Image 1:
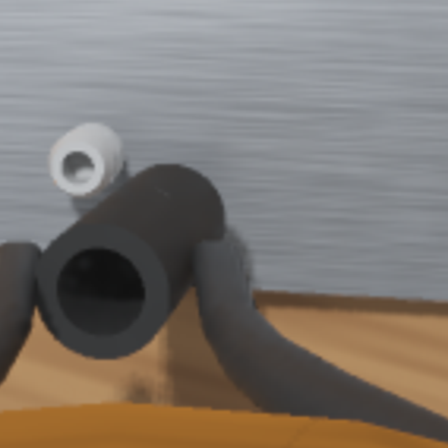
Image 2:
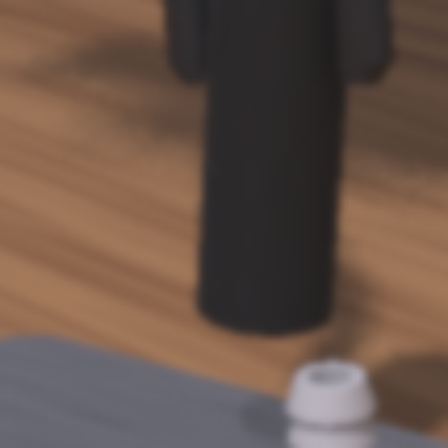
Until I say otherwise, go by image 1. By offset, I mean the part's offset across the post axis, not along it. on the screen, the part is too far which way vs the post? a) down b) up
a
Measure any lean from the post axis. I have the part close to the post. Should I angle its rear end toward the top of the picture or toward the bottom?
Top
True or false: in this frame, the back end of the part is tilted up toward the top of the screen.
False
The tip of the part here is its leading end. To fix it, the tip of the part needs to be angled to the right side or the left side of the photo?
It needs to be angled to the left side.
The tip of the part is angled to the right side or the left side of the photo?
It is angled to the right side.
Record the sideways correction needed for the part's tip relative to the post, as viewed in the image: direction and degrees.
Left, 6°
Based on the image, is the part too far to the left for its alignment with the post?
No
